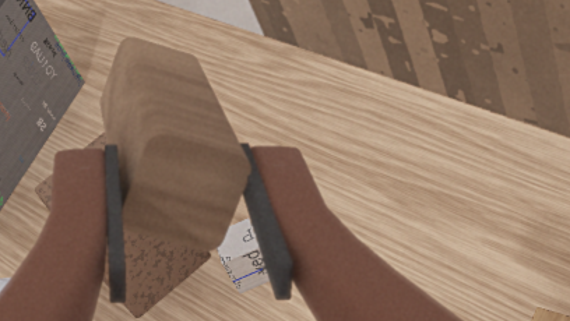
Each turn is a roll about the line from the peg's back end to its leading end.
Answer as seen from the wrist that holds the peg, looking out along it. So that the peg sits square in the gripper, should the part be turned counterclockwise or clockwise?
counterclockwise
